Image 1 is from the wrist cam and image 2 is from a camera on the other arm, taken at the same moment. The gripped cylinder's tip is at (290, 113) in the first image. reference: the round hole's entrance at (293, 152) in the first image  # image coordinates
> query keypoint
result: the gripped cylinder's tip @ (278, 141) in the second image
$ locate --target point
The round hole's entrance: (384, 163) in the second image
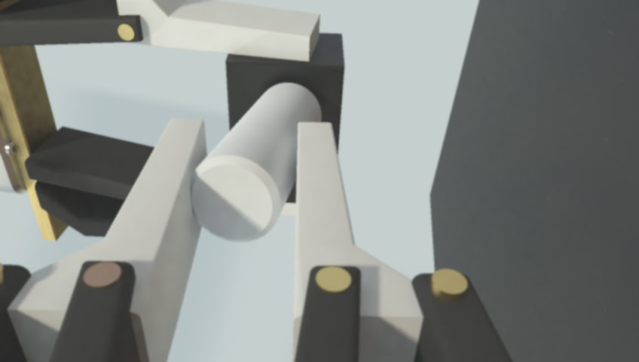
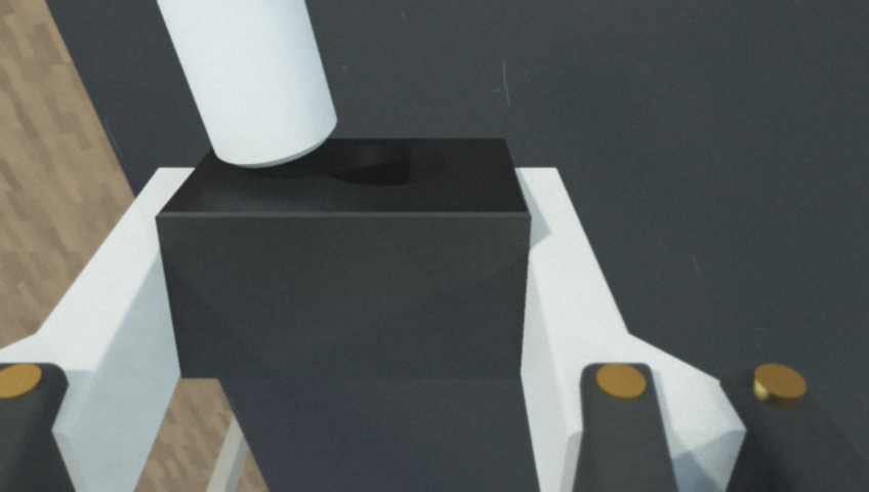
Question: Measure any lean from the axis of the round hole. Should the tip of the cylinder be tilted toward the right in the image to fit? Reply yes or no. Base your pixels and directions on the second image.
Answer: no

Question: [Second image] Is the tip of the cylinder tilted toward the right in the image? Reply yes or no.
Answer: yes

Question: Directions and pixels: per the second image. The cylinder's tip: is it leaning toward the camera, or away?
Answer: away

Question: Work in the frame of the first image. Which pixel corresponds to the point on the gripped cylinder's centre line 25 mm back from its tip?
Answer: (269, 144)

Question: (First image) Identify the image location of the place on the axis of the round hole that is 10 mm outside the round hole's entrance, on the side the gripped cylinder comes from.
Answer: (292, 171)

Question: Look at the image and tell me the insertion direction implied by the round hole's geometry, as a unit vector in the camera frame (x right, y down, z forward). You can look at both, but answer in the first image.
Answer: [0.02, -0.57, 0.82]

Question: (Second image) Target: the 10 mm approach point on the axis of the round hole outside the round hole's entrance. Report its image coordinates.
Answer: (383, 96)

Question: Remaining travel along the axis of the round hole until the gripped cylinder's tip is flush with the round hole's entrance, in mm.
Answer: 3.8 mm

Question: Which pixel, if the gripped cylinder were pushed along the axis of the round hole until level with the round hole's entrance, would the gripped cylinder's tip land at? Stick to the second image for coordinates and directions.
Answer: (280, 166)

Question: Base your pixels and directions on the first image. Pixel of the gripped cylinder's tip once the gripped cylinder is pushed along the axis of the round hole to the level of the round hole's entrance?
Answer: (290, 107)
